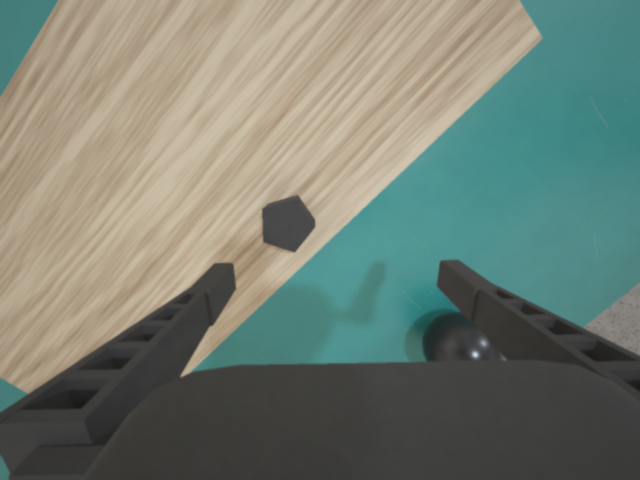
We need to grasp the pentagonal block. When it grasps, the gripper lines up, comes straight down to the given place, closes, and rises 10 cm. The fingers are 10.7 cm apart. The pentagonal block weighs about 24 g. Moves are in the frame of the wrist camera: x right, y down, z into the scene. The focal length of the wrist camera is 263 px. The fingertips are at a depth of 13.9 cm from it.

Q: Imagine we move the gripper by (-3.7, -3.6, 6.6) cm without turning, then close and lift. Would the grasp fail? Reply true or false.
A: false
